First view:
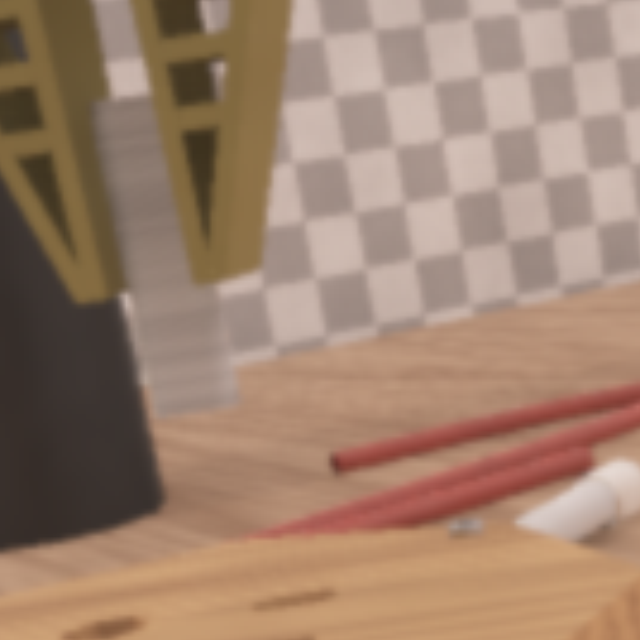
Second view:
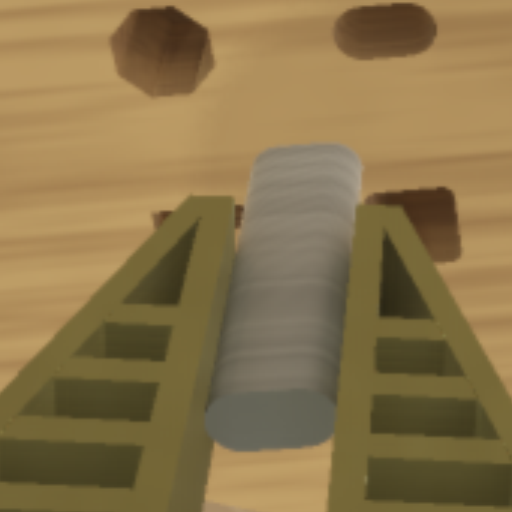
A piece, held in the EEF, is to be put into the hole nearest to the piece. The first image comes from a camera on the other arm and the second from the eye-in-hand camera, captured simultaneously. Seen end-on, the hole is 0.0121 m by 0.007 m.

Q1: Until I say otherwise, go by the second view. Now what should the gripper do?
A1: Move the piece 6.8 mm right and 2.7 mm closer to the camera. Then guide it straight in.
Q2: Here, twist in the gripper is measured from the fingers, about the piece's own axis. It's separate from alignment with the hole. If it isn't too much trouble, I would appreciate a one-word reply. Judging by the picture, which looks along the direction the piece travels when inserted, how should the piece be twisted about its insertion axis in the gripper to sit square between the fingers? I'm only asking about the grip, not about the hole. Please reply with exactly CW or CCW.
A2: CW
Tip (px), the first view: (198, 409)
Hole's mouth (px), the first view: (294, 600)
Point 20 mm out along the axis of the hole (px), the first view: (264, 456)
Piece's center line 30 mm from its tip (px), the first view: (149, 176)
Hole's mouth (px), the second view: (384, 31)
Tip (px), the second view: (306, 170)
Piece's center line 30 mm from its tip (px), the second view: (281, 348)
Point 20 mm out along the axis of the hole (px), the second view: (377, 118)
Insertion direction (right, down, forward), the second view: [-0.01, -0.52, 0.85]
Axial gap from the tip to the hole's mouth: 27.6 mm
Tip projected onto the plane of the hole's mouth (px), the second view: (324, 45)
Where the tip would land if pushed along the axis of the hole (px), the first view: (240, 610)
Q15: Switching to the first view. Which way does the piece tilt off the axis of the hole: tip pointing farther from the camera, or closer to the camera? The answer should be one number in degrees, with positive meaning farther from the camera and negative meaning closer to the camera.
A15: 0
